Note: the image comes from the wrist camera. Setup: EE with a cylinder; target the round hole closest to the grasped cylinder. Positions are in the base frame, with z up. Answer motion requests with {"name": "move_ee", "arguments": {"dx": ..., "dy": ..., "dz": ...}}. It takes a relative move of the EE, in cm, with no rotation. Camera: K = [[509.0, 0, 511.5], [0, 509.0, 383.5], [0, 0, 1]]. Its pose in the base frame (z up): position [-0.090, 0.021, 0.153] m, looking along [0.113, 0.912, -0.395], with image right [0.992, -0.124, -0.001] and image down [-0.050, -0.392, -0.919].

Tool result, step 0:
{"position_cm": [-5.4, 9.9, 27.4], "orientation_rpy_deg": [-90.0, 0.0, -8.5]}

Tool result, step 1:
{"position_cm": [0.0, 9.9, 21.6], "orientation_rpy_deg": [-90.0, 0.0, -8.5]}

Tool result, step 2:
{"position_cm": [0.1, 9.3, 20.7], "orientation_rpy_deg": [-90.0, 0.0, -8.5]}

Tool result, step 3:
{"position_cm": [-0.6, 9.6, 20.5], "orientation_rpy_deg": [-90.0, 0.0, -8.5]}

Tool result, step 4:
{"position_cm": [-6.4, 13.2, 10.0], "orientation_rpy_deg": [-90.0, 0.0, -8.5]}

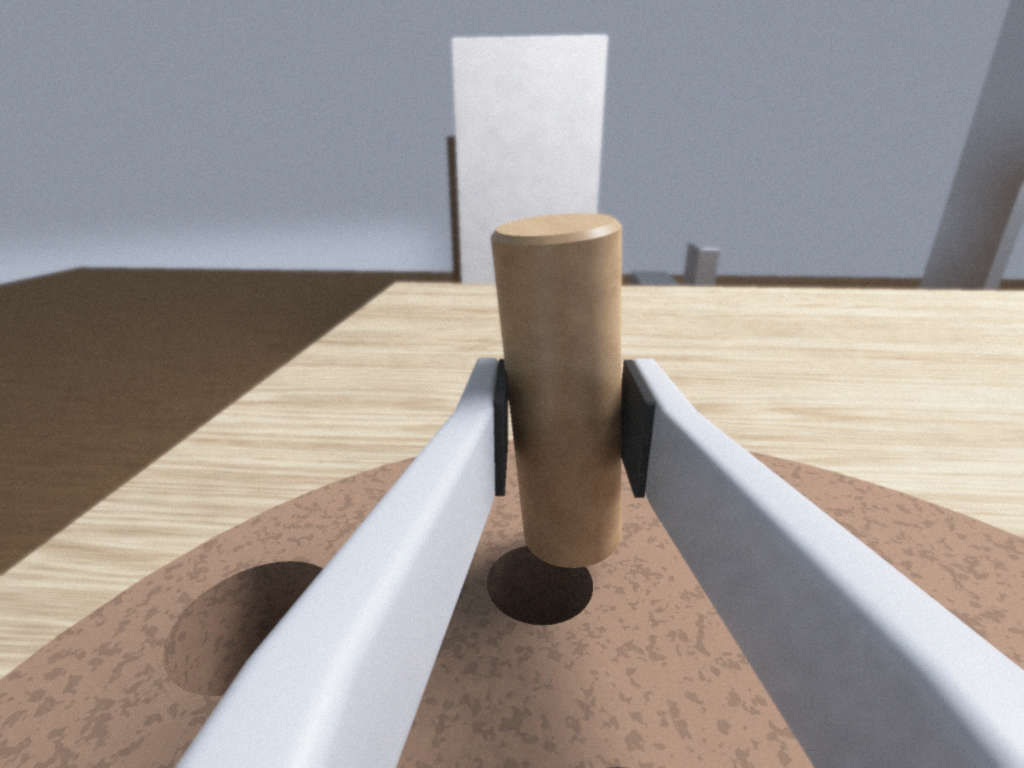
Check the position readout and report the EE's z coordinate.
10.0 cm
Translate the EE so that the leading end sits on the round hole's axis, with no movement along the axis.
{"name": "move_ee", "arguments": {"dx": -1.0, "dy": -0.7, "dz": 0.0}}
